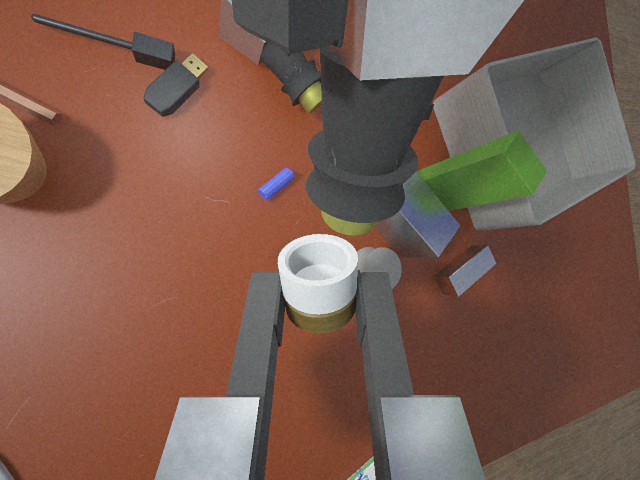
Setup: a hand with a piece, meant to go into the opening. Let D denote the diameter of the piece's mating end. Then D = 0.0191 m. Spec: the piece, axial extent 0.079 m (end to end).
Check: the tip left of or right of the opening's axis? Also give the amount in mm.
10.9 mm right

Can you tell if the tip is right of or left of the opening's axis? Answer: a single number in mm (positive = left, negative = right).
-10.9

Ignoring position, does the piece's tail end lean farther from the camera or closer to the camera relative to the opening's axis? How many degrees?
12 degrees closer

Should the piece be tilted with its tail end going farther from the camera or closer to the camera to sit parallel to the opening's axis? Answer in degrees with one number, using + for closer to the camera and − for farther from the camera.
-12

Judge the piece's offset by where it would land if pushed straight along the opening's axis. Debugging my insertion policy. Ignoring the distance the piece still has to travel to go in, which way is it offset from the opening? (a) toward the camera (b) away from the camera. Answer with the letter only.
b

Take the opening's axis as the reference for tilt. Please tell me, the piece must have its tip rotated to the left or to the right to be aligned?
To the right.

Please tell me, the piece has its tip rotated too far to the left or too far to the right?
Too far to the left.

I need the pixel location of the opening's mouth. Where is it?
(317, 257)

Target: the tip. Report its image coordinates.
(349, 215)

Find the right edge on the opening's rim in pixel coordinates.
(347, 256)

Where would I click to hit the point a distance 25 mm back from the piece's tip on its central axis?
(363, 148)

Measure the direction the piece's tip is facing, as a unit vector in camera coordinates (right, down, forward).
[-0.08, 0.66, 0.74]

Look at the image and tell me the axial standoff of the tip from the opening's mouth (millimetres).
9.4

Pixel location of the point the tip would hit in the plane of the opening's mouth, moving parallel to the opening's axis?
(349, 237)

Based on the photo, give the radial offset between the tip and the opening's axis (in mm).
14.9
